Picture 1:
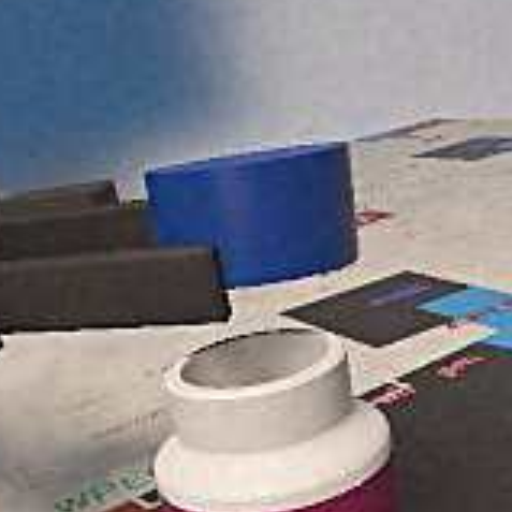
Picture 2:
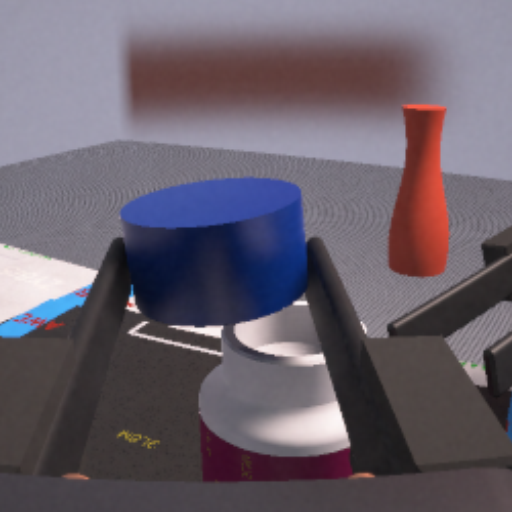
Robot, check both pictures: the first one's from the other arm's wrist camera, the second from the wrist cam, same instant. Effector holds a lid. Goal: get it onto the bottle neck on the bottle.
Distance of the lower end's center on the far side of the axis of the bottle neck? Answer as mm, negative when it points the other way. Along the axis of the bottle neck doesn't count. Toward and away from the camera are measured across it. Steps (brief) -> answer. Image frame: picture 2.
Picture 2: lower end at (221, 289), bottle neck at (294, 328)
Picture 1: lower end at (261, 268), bottle neck at (254, 359)
Let g be the gap along the axis, d the offset away from picture 2's camera, and s the offset to the right in picture 2
s ≈ -21.1 mm
In picture 2 it looks 10.7 mm out along the axis: 0.9 g + 0.43 d + 0.03 s = 10.7
In picture 1 it looks 6.0 mm across the axis (right is positive): 0.84 d - 0.55 s = 6.0
Solving: g = 15.8 mm, d = -6.7 mm
Final answer: -6.7
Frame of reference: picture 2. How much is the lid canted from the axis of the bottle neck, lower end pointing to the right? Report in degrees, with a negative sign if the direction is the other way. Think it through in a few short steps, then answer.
Lower end at (221, 289)
20 mm back along its center line: (212, 221)
If it were straight, that would be at (219, 221)
The difference has a component of 6.6 px to the left
At about 3.65 px/mm, that's 6.6 / 3.65 = 1.8 mm
Its top leans asin(1.8 / 20) = 5° that way, so its lower end points to the right
Final answer: 5
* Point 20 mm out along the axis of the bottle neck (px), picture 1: (238, 276)
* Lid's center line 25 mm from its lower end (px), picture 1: (246, 163)
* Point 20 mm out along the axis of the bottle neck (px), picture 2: (294, 265)
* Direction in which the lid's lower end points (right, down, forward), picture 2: [0.12, 0.96, 0.27]
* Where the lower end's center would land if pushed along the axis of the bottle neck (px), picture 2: (222, 338)
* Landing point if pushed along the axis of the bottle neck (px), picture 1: (272, 328)
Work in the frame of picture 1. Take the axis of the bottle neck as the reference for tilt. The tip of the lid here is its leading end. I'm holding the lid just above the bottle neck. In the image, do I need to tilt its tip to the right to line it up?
Yes
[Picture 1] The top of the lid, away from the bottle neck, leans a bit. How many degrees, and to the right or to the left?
3° to the right
